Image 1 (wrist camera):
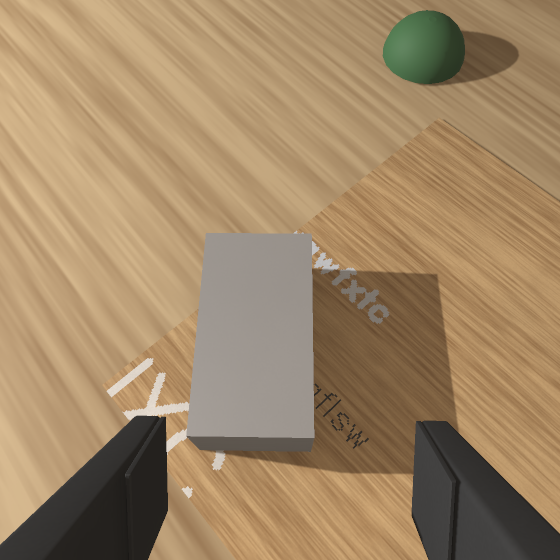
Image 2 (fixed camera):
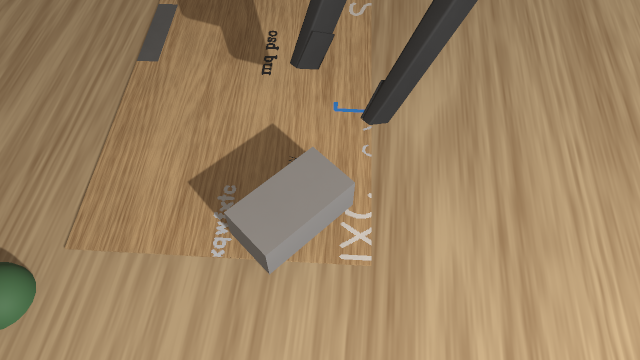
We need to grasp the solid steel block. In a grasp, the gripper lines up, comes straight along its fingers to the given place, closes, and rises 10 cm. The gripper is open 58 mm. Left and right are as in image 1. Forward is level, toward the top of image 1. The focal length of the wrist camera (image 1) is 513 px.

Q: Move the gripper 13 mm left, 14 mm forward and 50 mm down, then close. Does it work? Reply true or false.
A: false

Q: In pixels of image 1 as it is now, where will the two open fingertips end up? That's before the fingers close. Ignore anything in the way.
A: (164, 439) and (337, 442)
